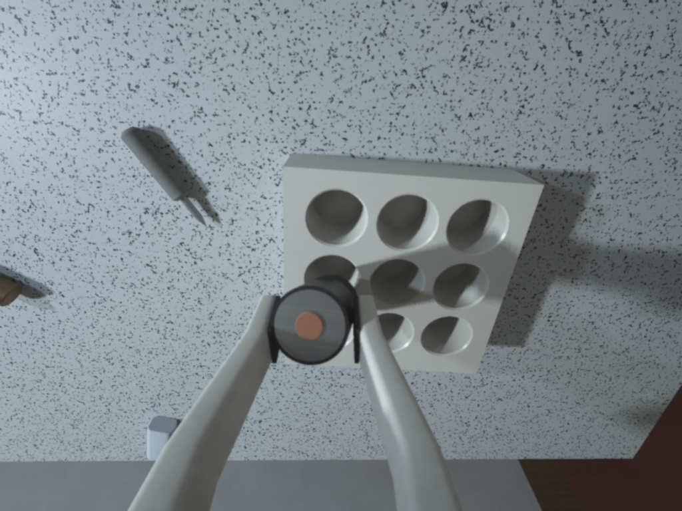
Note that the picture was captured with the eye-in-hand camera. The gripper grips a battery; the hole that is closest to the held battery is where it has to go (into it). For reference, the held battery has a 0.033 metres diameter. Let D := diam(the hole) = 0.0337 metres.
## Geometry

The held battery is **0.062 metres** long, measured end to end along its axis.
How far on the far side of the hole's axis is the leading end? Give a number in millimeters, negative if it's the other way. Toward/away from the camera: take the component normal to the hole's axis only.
5.5
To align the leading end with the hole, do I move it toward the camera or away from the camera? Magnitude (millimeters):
Toward, 5.5 mm
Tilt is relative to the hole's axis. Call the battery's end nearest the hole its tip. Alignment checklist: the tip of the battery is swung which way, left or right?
right
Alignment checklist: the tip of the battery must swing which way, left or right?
left
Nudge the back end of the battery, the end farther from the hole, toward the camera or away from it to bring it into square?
Away from it
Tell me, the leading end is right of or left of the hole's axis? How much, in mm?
Left, 0.5 mm
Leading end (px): (330, 302)
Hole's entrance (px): (332, 279)
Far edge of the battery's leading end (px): (327, 329)
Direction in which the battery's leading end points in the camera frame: [0.11, -0.02, 0.99]
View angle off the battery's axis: 12.2°
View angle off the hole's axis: 31.8°
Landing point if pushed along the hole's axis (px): (331, 287)
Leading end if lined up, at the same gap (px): (331, 294)
